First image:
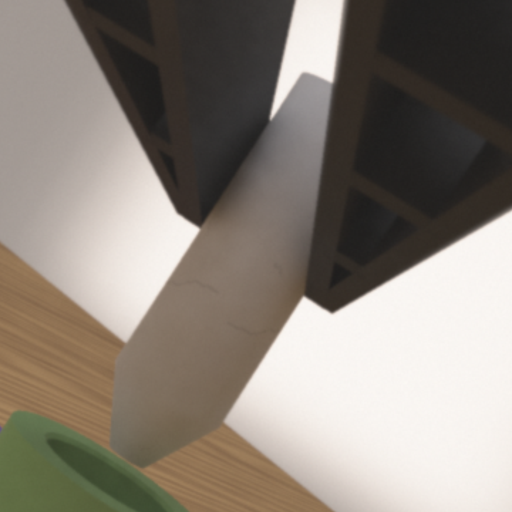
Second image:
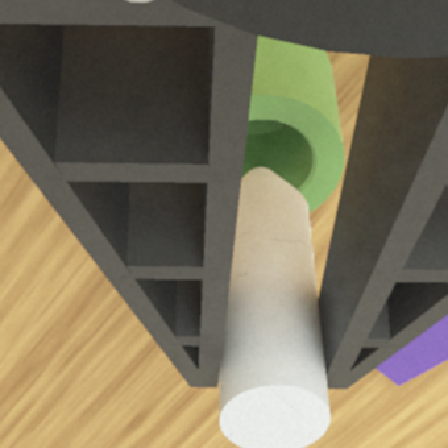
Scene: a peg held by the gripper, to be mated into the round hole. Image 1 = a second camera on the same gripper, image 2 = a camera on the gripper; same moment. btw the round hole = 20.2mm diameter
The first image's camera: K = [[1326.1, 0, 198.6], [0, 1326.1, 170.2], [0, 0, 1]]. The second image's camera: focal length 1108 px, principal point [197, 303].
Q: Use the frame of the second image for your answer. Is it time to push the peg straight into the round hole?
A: Yes. It's lined up and straight, so push it straight in.

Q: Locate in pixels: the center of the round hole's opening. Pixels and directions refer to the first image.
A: [111, 477]

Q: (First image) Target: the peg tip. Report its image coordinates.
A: [126, 456]

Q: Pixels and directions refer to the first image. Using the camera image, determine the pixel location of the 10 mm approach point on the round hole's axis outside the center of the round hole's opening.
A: [152, 414]

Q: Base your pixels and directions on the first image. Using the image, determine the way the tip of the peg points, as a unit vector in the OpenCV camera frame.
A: [-0.54, 0.84, -0.04]

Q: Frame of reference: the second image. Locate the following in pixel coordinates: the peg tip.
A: [260, 179]

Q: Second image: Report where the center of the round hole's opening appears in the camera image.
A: [260, 164]

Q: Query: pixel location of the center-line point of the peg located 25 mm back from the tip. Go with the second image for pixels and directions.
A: [265, 273]

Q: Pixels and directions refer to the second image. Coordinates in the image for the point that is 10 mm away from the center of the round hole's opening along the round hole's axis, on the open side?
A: [262, 198]

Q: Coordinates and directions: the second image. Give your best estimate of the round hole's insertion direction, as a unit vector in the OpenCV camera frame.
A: [0.00, -0.72, 0.69]

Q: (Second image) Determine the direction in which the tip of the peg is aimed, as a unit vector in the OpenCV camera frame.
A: [0.00, -0.73, 0.69]

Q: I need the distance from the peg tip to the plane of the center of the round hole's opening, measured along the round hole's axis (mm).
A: 3

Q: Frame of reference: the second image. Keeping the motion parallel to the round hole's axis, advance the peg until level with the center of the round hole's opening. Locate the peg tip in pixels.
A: [259, 168]

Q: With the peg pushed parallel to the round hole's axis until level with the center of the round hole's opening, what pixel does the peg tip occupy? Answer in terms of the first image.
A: [113, 477]
